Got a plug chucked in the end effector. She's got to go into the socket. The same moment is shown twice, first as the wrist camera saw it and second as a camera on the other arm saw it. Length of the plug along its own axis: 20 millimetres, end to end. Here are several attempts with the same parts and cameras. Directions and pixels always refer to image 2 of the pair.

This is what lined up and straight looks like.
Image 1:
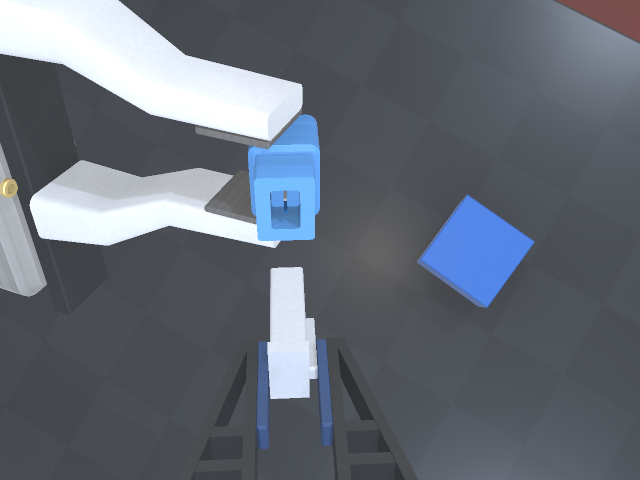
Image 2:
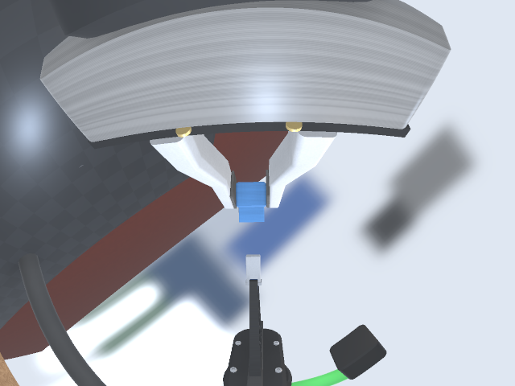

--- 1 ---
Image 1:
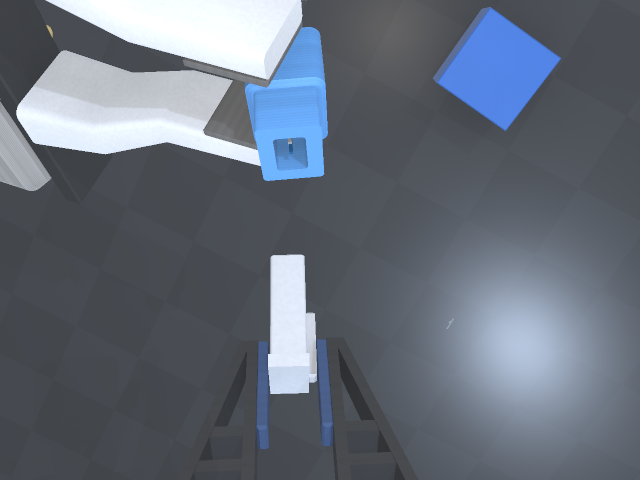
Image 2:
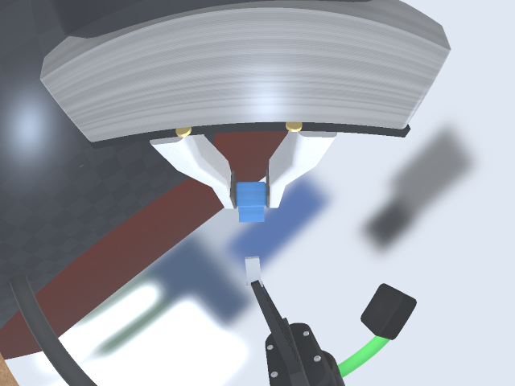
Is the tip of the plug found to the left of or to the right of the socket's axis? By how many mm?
left, 1 mm

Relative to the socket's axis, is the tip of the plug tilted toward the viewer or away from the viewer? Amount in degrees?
away, 2°

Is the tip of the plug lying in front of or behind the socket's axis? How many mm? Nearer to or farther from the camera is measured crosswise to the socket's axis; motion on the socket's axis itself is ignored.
in front, 2 mm

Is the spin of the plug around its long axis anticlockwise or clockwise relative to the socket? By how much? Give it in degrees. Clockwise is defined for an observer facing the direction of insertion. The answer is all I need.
clockwise, 4°

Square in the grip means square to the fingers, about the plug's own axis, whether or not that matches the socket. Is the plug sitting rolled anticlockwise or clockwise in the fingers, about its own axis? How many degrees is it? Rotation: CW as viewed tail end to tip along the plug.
0°

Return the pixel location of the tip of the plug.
[251, 257]

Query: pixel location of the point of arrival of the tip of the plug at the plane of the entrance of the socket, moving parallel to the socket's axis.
[250, 221]

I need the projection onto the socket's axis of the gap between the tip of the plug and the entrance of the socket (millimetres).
23 mm

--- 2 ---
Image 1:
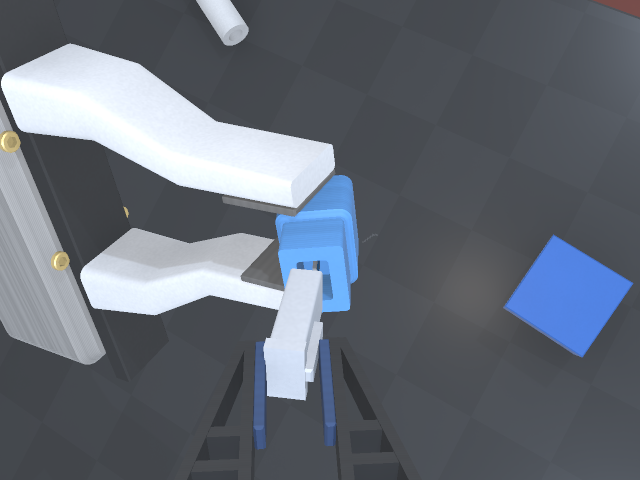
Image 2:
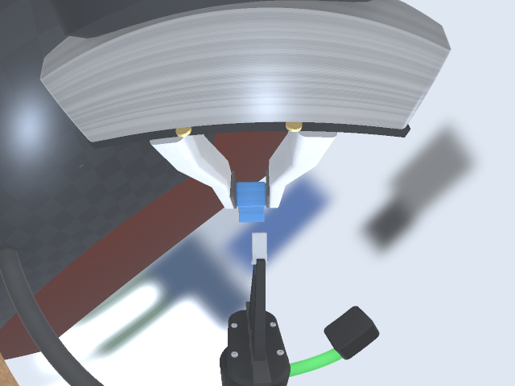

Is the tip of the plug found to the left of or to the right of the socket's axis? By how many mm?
right, 4 mm

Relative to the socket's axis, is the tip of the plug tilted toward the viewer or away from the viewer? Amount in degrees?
away, 6°

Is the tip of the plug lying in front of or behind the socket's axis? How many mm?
in front, 1 mm

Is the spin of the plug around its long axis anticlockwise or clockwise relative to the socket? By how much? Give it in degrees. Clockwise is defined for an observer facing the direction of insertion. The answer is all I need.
clockwise, 7°

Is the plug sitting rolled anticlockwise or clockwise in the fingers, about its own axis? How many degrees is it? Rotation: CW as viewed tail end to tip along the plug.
anticlockwise, 1°

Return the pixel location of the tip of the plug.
[259, 232]

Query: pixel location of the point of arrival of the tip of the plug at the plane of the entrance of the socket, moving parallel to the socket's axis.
[258, 220]

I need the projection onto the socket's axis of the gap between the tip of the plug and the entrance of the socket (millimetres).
7 mm

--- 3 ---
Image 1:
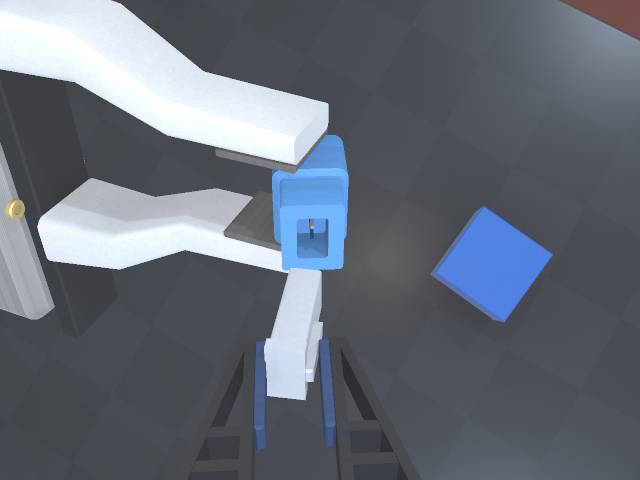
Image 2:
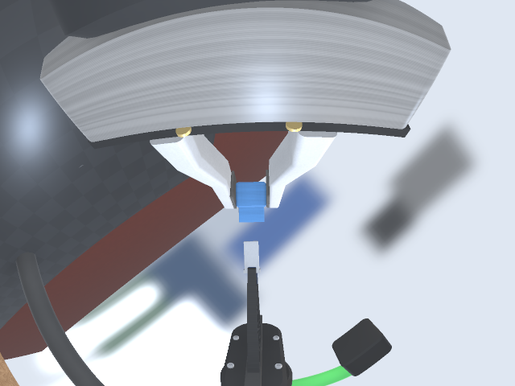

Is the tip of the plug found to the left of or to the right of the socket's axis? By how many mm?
left, 1 mm

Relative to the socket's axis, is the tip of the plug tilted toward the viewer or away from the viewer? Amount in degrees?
away, 11°

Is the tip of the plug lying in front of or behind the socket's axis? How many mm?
in front, 2 mm

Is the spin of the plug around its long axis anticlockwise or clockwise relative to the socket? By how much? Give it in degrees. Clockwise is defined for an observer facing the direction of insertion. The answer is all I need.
0°

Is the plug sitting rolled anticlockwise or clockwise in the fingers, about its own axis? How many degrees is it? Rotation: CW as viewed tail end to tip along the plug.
0°

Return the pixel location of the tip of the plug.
[251, 241]

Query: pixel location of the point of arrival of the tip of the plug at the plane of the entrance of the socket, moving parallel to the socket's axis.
[250, 221]

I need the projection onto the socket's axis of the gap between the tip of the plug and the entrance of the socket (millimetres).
13 mm

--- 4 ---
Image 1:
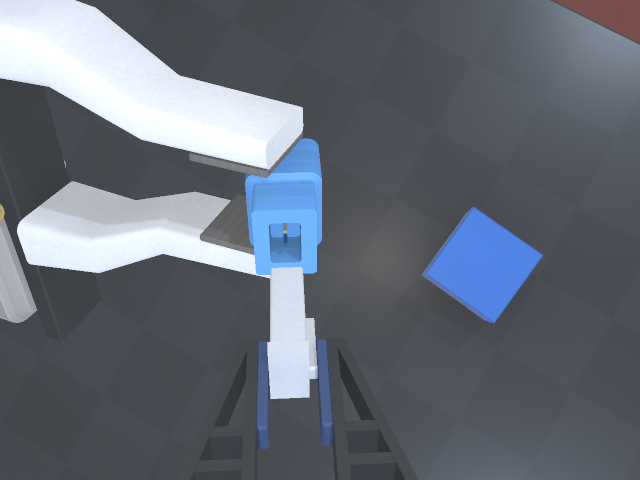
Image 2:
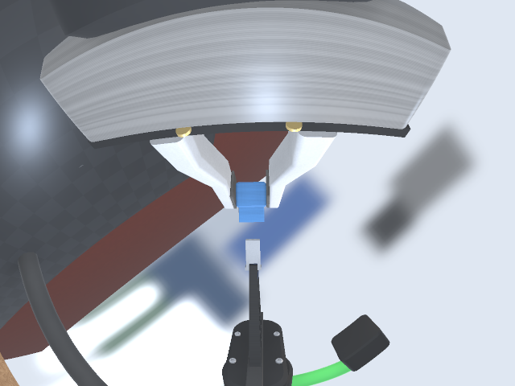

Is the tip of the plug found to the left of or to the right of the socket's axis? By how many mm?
0 mm

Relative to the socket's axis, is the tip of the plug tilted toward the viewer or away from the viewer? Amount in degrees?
0°

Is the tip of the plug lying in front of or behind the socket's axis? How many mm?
0 mm

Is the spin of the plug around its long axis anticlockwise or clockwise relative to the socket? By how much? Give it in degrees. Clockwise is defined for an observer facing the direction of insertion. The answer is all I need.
0°

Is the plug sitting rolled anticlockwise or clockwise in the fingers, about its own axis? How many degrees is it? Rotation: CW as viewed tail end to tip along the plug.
0°

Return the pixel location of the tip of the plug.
[252, 239]

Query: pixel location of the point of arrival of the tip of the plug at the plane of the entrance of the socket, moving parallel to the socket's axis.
[252, 220]

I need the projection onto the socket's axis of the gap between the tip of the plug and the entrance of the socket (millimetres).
12 mm
